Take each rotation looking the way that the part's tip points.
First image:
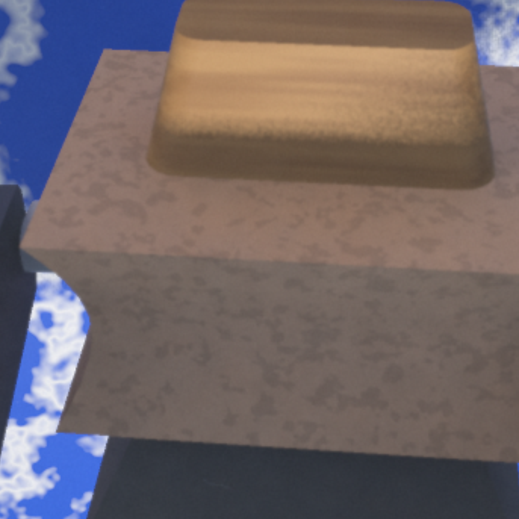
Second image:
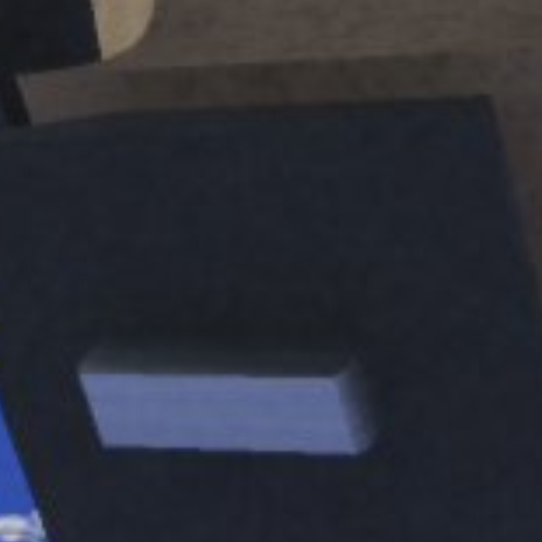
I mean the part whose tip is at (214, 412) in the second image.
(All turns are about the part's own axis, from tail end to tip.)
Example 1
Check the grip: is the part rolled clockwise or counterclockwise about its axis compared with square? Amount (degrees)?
5 deg clockwise
